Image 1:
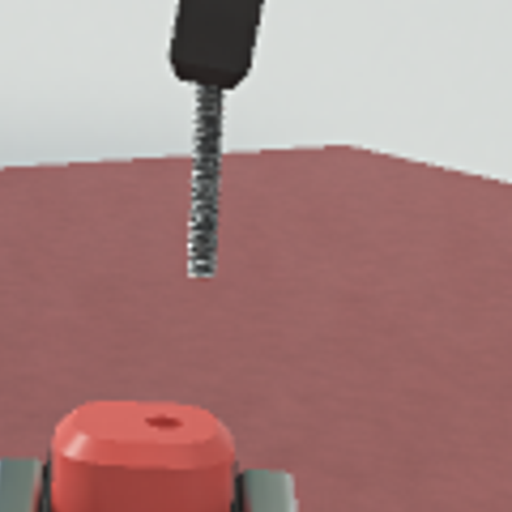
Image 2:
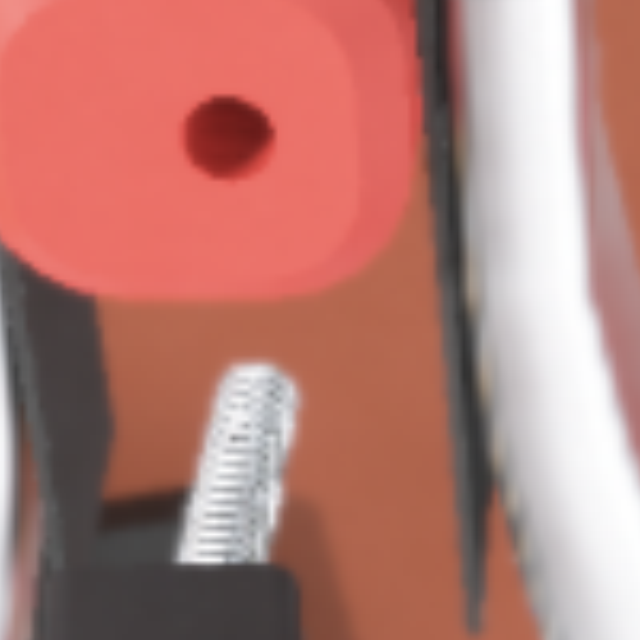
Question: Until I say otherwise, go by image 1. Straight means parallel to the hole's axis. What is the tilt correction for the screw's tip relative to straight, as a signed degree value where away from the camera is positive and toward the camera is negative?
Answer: -2°
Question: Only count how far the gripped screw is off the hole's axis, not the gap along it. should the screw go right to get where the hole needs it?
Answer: no
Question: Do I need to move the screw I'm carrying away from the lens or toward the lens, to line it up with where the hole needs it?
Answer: I need to move it away from the lens.
